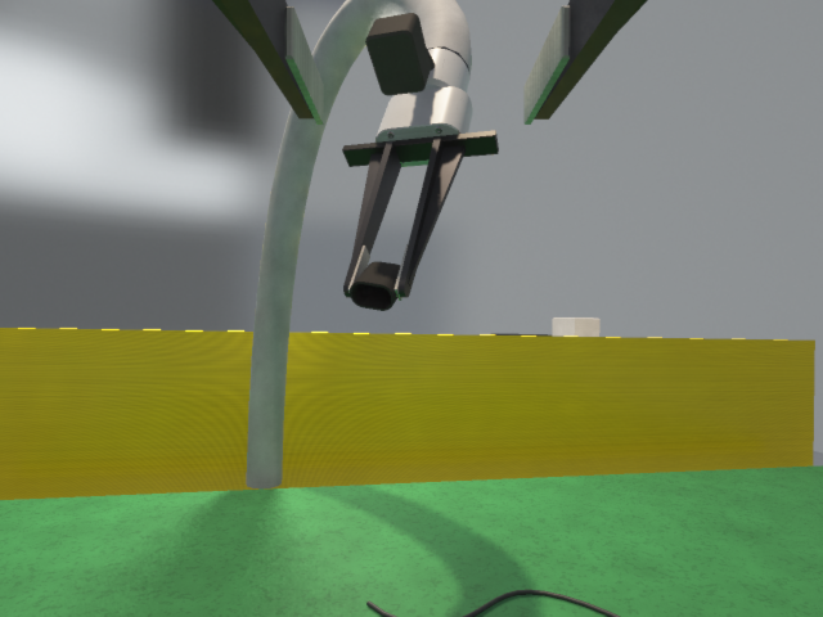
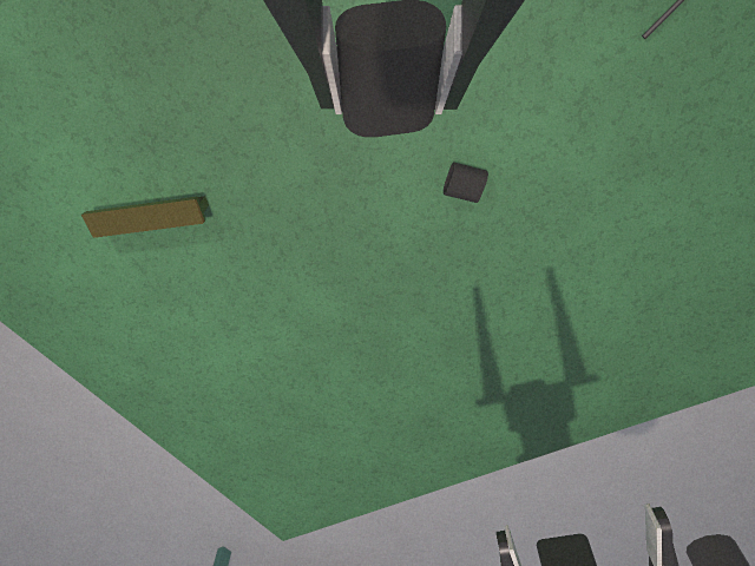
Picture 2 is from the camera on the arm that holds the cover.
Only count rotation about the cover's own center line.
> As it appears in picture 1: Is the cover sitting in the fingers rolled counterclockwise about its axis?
no
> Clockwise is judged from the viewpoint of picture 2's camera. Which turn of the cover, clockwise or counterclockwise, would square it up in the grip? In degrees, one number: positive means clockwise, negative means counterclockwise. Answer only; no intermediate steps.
10
